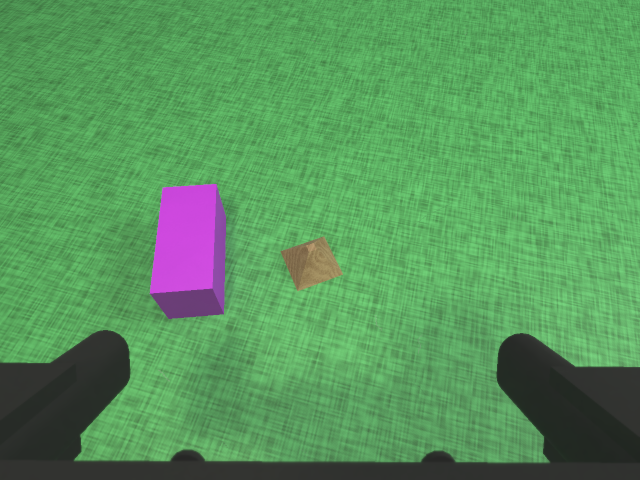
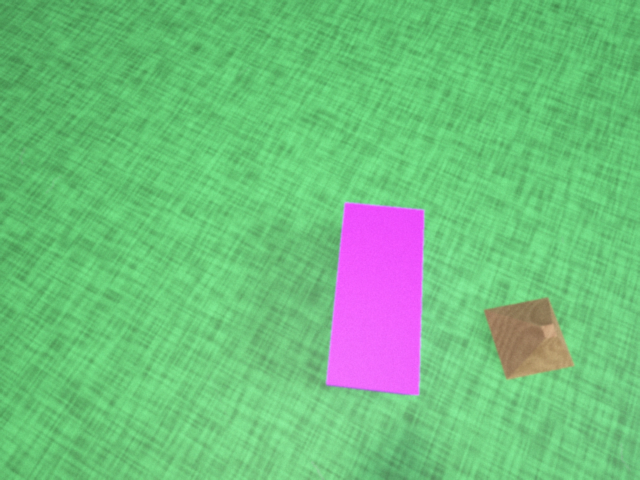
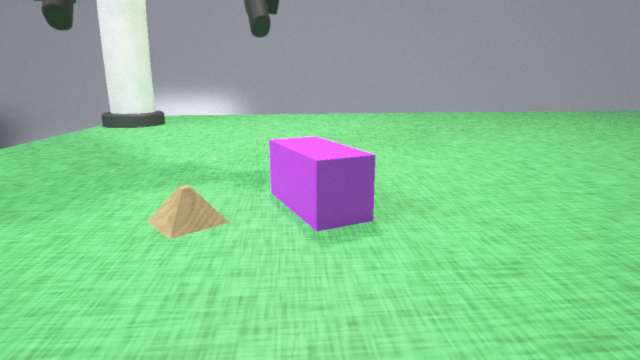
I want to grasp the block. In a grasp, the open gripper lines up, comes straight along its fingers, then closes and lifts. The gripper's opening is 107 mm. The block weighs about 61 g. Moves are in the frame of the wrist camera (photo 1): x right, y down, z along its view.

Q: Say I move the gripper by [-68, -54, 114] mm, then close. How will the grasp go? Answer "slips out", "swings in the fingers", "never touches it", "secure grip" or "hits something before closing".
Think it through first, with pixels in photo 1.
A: Open fingertips: [97, 205] and [290, 207]
Their height above the table: 33 mm
Way in: clear.
The fingers overlap it by 8 mm from their tips.
Width at the pads: 29 mm
Once gripped, the pads press on it about 5° from head-on.
Weight: about 61 g
Center of mass: [193, 250]
The pads can hold that.
Answer: secure grip

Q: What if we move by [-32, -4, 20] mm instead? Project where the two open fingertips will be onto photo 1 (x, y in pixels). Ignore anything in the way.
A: [63, 332] and [378, 334]

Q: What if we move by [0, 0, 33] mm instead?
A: [170, 335] and [459, 337]

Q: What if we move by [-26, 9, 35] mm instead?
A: [102, 357] and [387, 359]

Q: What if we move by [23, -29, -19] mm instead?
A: [189, 264] and [616, 268]
